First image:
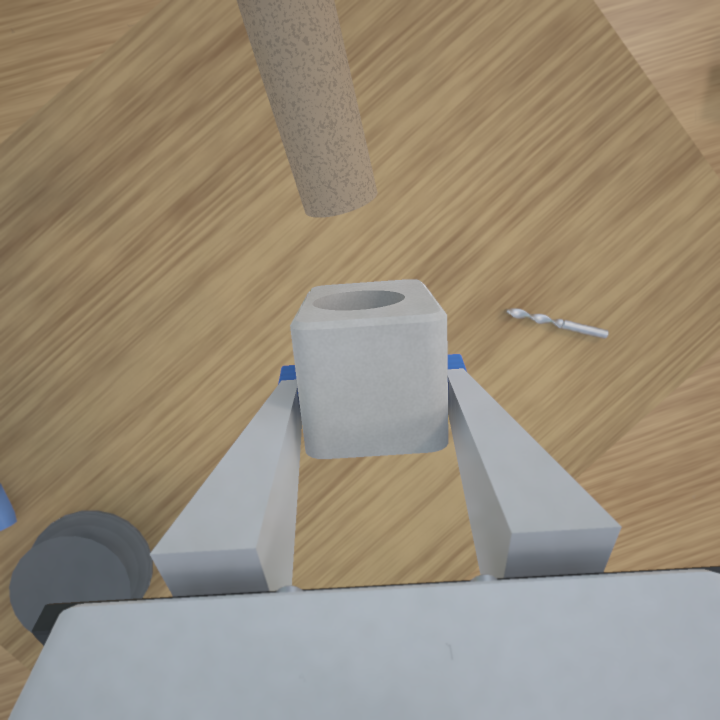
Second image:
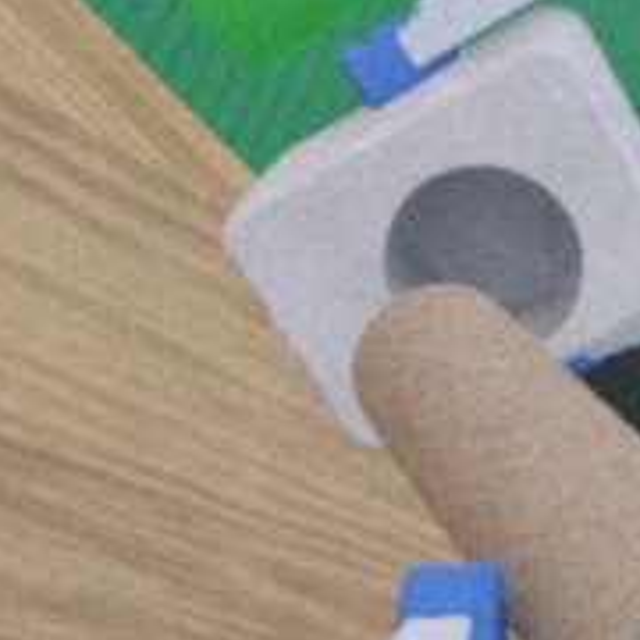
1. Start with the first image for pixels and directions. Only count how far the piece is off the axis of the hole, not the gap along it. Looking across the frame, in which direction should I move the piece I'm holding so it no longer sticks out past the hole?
To the right.
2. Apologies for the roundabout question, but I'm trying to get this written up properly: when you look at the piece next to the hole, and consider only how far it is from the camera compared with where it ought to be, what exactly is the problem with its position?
It's too far from the camera
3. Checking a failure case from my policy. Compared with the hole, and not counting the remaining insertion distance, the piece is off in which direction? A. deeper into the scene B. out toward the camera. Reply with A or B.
A
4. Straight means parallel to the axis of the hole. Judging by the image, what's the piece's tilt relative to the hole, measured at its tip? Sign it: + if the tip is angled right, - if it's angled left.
10.6°
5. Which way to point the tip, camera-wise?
Toward the camera.
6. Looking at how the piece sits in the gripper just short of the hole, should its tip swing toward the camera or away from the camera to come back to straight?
Its tip should swing 17.4° toward the camera.
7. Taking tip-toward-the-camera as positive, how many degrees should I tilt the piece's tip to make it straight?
17.4 degrees
